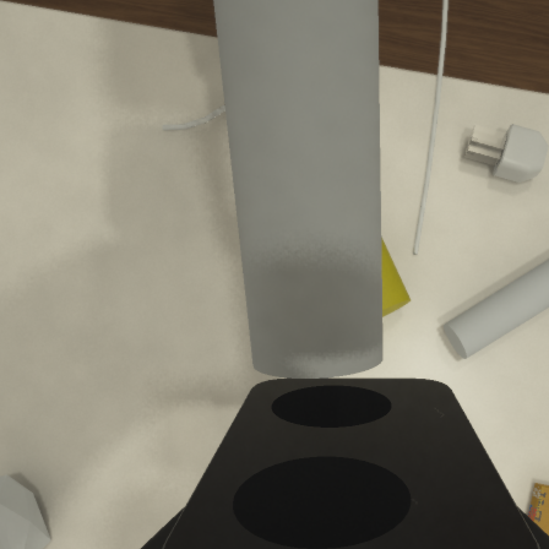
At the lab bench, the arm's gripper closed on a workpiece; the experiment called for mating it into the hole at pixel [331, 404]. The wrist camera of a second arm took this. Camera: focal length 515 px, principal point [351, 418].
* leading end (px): [318, 360]
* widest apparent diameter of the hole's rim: 120 px
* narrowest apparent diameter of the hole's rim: 42 px
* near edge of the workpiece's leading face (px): [317, 378]
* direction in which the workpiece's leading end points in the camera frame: [0.04, 0.93, 0.36]
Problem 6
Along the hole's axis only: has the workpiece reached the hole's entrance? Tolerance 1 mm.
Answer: no
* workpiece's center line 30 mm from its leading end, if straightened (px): [312, 118]
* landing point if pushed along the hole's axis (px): [320, 434]
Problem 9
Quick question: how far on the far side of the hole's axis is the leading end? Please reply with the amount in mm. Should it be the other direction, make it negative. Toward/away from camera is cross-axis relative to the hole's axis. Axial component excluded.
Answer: -13.2
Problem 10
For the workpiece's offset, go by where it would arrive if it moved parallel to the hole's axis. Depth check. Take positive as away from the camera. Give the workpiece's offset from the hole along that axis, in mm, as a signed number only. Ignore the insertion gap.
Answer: -13.2
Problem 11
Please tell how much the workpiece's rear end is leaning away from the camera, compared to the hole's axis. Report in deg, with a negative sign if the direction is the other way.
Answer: 1.0
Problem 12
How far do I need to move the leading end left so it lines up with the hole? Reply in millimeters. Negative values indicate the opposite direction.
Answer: -2.0
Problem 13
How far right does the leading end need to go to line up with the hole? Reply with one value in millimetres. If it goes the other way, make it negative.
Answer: 2.0
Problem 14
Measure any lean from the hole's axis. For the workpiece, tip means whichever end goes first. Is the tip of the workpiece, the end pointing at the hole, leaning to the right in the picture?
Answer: Yes
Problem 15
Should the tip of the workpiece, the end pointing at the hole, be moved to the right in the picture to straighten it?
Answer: No
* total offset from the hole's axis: 13.3 mm
